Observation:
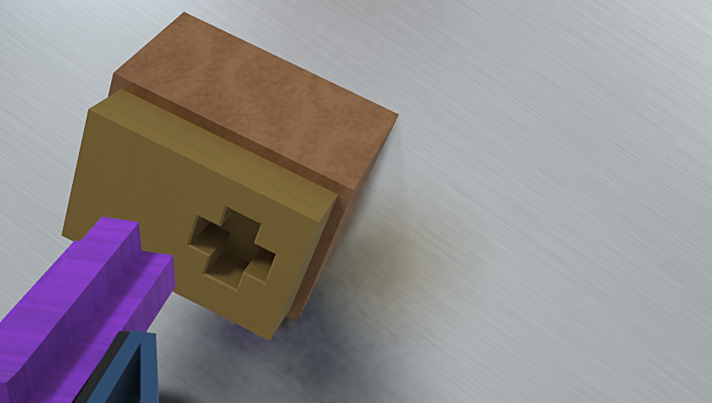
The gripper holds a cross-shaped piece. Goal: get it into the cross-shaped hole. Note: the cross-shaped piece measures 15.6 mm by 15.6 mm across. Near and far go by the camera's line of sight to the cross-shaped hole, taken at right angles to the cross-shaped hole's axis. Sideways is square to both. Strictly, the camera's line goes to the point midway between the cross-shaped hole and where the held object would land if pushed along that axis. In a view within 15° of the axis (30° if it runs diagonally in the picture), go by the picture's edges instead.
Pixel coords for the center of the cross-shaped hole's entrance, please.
(231, 250)
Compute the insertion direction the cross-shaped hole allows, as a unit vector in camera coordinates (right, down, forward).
[0.28, -0.43, 0.86]
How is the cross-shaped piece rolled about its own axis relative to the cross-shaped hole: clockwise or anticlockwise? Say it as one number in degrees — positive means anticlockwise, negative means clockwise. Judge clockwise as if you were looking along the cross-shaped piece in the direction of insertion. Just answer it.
17.4
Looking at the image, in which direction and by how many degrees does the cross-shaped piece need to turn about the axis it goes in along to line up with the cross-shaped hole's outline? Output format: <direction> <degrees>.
clockwise 17.4
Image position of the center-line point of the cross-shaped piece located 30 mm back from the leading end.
(24, 393)
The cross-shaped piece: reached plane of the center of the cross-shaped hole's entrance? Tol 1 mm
No
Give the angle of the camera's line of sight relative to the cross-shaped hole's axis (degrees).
38.7°
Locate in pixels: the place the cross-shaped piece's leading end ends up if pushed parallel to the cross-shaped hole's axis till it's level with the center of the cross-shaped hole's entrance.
(230, 161)
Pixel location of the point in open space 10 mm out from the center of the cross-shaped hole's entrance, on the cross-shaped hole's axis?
(210, 275)
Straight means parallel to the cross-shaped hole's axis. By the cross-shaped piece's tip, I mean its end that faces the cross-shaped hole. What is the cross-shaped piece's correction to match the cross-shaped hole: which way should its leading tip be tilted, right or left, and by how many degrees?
Right, 5.8 degrees
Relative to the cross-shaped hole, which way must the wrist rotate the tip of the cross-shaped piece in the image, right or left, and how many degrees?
Right, 5.8 degrees
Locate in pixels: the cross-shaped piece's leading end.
(127, 260)
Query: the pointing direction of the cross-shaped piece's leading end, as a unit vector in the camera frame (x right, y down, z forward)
[0.18, -0.48, 0.86]
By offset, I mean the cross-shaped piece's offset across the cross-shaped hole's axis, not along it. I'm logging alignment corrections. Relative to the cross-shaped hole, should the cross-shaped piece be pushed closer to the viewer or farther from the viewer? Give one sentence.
It should be pushed farther from the viewer.
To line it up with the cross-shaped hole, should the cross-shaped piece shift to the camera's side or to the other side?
the other side
